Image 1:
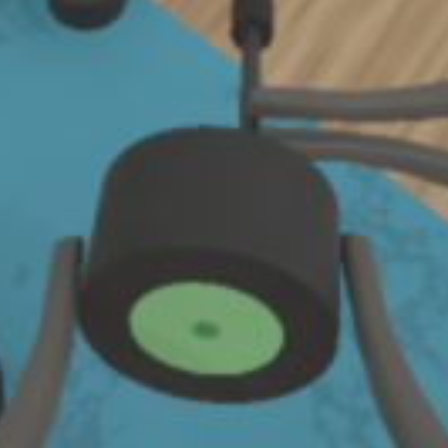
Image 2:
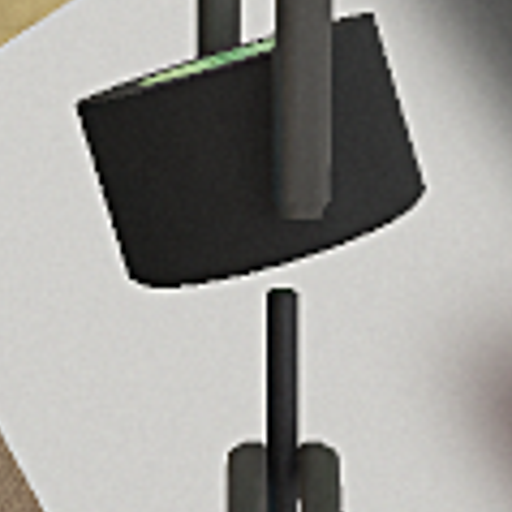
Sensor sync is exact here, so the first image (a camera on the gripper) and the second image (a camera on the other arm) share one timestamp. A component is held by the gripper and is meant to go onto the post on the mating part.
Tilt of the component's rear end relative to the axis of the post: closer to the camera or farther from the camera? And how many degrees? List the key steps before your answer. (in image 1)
If it were straight, the component would be seen about 35° from end-on
It's seen about 51° from end-on
Its rear end leans 51 - 35 = 16° farther from the camera, so its leading end points closer to the camera
So: 16° farther
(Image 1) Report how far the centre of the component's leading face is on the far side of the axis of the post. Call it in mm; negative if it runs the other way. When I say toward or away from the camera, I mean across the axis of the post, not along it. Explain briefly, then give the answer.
Image 1: leading end at [219, 203], post at [247, 186]
Image 2: leading end at [277, 236], post at [281, 291]
Let g be the gap along the axis, d the offset away from image 1's camera, and s the offset to the right in image 1
s ≈ -3.8 mm
In image 1 it looks 2.5 mm out along the axis: 0.56 g + 0.83 d + 0.02 s = 2.5
In image 2 it looks 5.9 mm out along the axis: 0.98 g - 0.04 d - 0.2 s = 5.9
Solving: g = 5.2 mm, d = -0.4 mm
So: -0.4
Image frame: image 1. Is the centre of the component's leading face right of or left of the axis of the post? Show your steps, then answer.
Leading end at [219, 203], post at [247, 186]
Gap along the axis ≈ 5.2 mm
Pushed straight on, it lands at [220, 182]
Its miss has a component of 26.9 px left
Scale that way ≈ 7.04 px/mm
Offset = 26.9 / 7.04 = 3.8 mm
So: left
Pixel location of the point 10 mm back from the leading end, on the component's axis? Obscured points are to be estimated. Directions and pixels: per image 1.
[212, 264]
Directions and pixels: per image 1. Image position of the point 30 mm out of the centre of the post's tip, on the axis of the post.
[243, 330]
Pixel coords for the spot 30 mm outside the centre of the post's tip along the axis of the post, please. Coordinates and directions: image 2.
[280, 5]
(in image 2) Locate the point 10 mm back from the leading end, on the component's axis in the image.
[250, 147]
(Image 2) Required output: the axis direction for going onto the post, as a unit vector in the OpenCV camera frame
[0.01, 1.00, 0.05]
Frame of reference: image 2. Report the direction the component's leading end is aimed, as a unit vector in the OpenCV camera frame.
[0.29, 0.96, 0.05]
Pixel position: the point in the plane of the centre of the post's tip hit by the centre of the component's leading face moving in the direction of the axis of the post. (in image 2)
[278, 284]
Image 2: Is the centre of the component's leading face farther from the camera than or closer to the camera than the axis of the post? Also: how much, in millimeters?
3.8 mm farther
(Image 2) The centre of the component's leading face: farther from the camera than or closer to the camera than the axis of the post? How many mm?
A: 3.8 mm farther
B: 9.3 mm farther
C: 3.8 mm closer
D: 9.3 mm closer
A
